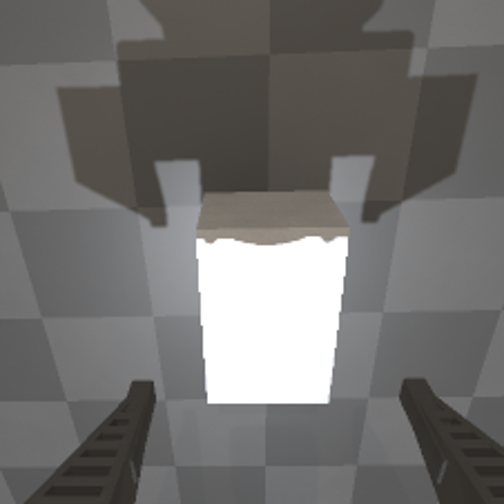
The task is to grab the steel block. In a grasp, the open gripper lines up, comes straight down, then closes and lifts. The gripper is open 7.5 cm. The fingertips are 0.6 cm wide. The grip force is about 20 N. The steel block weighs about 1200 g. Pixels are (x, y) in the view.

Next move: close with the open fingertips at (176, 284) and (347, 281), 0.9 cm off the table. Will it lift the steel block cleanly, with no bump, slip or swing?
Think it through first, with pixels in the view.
Way in: clear.
The fingers overlap it by 3.1 cm from their tips.
Width at the pads: 5.0 cm
Once gripped, the pads press on it head-on.
Weight: about 1200 g
Center of mass: (266, 298), 0.1 cm horizontally from the middle of where it's gripped
The pads can hold that.
Answer: Yes.
